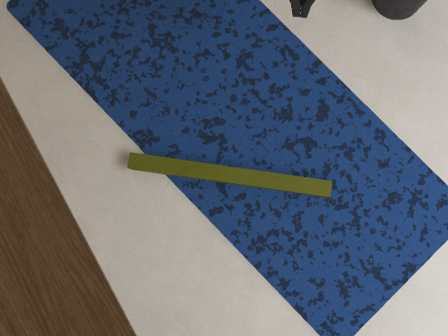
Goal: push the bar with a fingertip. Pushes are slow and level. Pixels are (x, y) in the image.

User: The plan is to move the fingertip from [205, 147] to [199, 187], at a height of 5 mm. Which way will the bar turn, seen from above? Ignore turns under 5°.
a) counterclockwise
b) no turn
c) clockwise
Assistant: a
